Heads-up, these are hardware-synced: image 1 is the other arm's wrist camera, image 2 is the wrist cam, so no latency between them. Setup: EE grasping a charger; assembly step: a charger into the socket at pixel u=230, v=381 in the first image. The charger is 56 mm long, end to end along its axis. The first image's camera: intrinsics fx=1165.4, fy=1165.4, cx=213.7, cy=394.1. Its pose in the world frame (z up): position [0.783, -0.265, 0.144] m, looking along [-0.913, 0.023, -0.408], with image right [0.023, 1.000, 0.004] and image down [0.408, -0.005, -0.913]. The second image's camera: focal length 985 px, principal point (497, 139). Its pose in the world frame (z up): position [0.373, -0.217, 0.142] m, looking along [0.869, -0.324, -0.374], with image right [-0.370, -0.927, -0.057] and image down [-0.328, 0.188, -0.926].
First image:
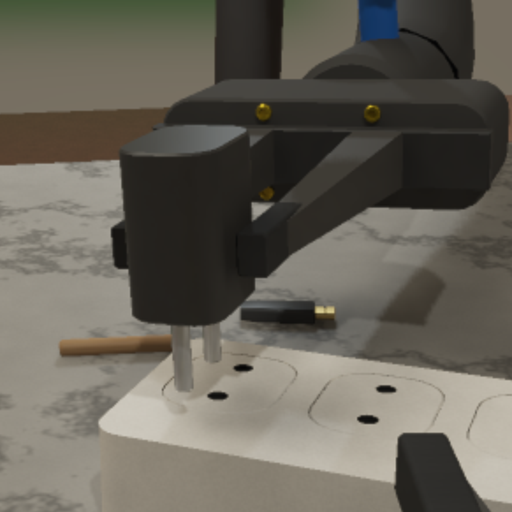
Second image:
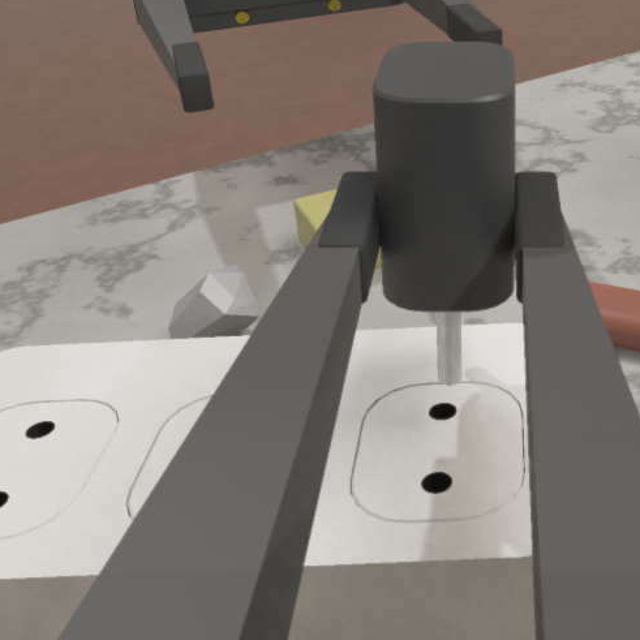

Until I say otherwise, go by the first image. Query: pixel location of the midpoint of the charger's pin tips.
(199, 374)
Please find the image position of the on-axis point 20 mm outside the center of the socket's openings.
(231, 307)
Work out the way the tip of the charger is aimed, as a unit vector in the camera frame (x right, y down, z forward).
[0.05, 0.92, 0.39]
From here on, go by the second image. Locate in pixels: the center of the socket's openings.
(439, 445)
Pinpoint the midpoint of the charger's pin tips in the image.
(452, 350)
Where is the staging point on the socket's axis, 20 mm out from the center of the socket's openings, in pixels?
(430, 349)
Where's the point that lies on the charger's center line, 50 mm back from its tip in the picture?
(447, 102)
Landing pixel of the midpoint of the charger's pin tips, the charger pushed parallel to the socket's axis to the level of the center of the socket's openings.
(455, 386)
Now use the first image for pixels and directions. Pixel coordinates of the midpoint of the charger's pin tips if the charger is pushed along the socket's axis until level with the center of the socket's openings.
(199, 406)
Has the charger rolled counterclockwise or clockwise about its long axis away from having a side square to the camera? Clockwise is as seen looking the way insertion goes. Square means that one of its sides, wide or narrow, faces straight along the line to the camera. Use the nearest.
clockwise
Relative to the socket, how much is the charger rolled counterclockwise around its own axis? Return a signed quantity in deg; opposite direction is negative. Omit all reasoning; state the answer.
0
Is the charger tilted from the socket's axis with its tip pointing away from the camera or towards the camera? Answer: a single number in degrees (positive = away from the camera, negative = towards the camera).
-1
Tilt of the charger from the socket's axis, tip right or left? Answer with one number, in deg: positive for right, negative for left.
3
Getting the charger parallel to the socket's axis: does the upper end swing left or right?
right
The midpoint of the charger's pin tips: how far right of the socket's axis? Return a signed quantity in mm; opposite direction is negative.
-7.8
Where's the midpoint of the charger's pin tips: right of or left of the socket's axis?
left
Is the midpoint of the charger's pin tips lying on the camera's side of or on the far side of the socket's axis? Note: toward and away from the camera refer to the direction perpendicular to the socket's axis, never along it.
camera's side
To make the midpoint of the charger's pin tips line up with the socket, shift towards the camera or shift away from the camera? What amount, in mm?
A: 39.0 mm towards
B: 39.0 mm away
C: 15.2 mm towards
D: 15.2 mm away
D
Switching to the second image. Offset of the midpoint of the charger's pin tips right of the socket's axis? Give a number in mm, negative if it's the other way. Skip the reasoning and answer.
3.8
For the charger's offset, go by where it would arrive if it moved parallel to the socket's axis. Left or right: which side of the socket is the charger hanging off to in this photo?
right
